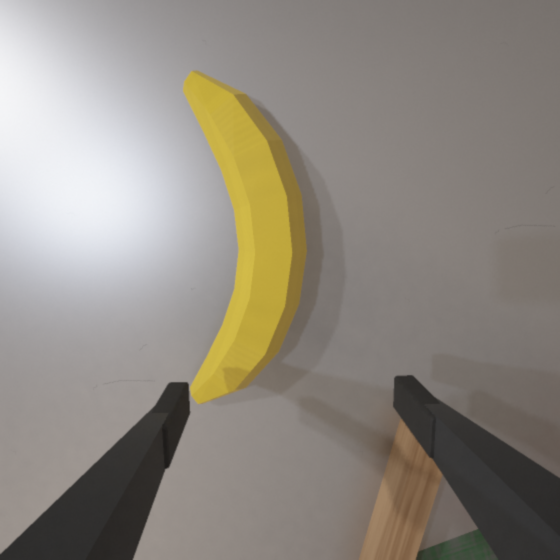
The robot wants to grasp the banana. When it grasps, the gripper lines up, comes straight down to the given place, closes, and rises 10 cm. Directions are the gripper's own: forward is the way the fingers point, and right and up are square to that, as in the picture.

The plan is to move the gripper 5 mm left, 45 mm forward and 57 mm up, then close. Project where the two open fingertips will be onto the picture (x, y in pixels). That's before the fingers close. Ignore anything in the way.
(191, 248) and (355, 246)

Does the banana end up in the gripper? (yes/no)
yes

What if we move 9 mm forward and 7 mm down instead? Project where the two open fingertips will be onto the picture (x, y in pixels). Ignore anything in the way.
(194, 402) and (385, 396)

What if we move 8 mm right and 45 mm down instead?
(213, 498) and (407, 490)
